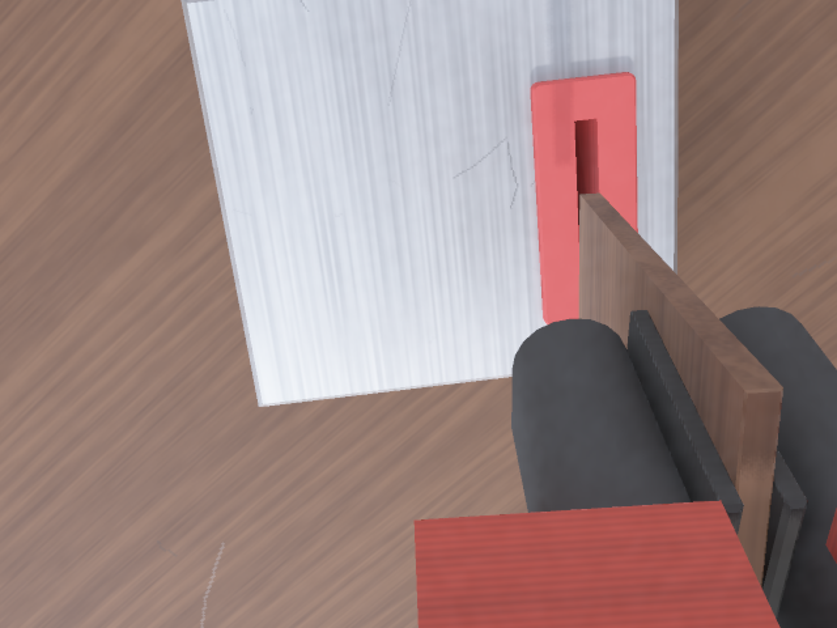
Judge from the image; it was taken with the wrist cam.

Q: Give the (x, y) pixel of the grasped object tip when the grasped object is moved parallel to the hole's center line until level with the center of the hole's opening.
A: [563, 251]
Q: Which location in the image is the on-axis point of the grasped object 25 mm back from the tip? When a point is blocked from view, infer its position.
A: [629, 351]
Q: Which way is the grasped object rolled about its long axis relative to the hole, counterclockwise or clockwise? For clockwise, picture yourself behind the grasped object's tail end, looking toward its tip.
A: Clockwise
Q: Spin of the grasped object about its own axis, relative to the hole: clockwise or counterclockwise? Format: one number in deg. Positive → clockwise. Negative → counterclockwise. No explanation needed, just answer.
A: 3
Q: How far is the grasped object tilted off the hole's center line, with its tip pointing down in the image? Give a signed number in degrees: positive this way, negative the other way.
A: -1
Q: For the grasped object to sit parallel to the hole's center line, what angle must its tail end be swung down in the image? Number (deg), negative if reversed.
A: -1
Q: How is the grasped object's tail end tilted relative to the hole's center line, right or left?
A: Left
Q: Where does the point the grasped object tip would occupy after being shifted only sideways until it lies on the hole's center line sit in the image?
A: [618, 233]
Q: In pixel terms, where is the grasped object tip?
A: [588, 284]
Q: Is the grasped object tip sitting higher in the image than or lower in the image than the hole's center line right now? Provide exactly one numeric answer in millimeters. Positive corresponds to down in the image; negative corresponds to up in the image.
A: 7.8
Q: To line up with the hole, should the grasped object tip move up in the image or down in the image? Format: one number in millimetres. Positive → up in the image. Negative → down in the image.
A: 7.8
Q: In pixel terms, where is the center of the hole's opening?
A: [588, 206]
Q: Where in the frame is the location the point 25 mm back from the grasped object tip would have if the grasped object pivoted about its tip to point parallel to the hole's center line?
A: [638, 348]
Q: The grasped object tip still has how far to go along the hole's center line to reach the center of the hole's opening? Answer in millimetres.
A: 17.6 mm
